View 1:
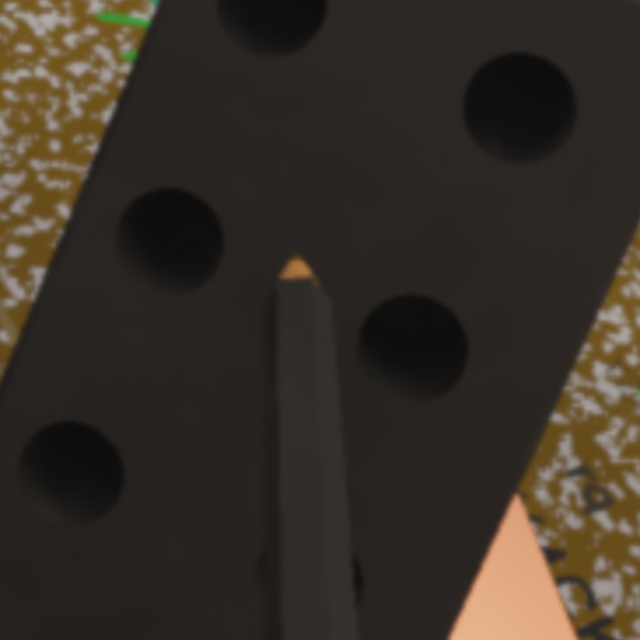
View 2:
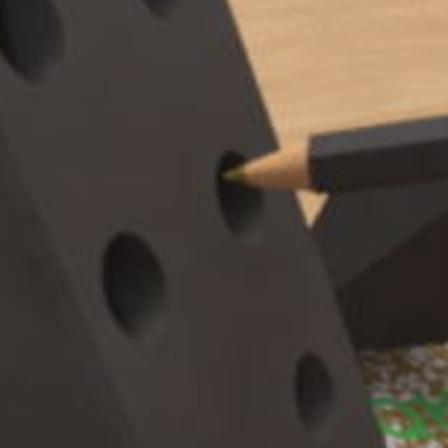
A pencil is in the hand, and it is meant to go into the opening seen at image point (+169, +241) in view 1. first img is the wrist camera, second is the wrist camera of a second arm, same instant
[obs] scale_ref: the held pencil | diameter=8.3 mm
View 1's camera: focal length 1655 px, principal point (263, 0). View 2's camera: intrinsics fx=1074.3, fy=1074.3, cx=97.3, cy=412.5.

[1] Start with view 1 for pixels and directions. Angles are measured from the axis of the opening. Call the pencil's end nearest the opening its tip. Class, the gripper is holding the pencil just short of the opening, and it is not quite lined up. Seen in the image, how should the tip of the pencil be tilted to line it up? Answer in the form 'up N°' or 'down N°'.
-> down 14.9°
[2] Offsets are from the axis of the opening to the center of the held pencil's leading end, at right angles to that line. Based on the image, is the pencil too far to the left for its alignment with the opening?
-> No
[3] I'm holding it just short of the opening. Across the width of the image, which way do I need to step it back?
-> To the left.
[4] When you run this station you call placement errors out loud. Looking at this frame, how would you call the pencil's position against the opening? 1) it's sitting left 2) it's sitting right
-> 2
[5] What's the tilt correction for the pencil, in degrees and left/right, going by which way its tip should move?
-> 5.7° right
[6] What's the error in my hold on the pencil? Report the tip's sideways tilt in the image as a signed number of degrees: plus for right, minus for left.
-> -5.7°
